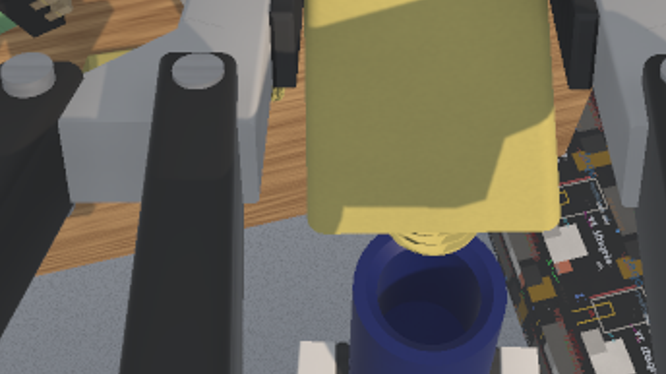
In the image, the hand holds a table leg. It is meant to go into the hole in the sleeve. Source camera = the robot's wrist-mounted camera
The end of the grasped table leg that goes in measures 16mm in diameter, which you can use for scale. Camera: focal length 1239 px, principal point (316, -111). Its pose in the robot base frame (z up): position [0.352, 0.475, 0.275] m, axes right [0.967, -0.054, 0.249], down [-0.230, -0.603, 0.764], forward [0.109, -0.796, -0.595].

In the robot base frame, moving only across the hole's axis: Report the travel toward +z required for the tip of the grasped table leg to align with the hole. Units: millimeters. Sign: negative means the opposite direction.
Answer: 1.7
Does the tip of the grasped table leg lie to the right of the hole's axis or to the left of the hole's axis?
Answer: Left
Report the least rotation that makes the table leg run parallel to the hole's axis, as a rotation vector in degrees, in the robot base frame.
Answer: [2, -1, -4]
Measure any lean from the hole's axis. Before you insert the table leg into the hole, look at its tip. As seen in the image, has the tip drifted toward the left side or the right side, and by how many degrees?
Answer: The right side, 5 degrees
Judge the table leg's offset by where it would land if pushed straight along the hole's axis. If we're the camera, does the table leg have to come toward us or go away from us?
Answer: toward us
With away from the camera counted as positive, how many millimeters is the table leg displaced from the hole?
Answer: 1.3 mm
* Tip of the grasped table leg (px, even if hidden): (432, 210)
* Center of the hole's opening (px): (429, 288)
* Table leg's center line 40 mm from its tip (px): (426, 51)
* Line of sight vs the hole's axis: 26°
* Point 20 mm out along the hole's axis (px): (438, 230)
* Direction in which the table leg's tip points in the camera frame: [0.09, 0.70, 0.71]
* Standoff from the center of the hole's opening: 23.4 mm
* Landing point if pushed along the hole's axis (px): (422, 280)
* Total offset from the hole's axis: 1.9 mm
